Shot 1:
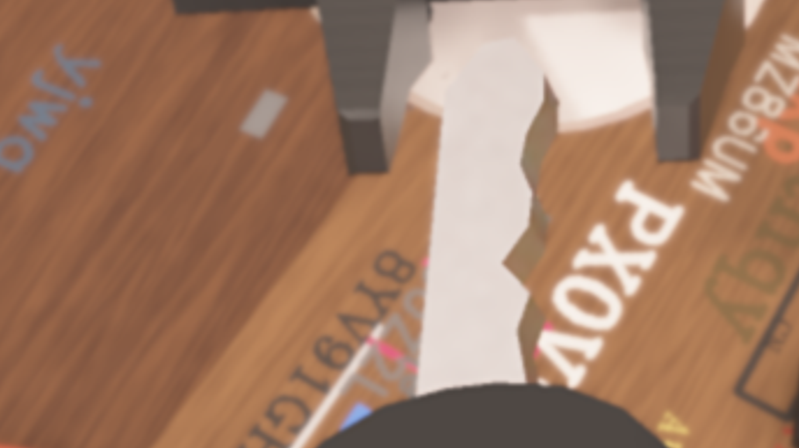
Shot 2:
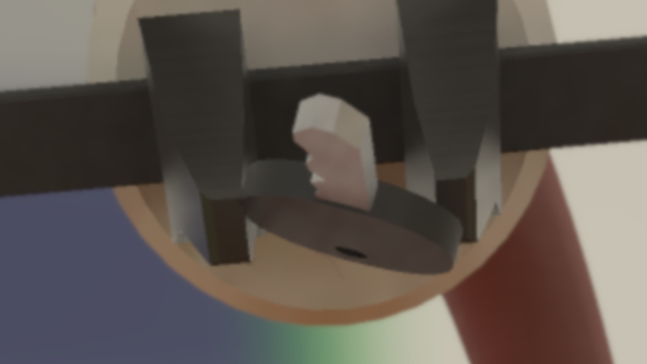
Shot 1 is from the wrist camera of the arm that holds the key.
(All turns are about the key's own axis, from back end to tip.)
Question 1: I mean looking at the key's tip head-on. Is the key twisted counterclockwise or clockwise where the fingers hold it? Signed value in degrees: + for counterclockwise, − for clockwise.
-20.2
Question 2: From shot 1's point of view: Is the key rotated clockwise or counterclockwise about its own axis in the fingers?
Counterclockwise
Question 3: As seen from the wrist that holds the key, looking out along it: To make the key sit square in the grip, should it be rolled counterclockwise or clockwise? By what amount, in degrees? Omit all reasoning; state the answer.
20.2 deg clockwise
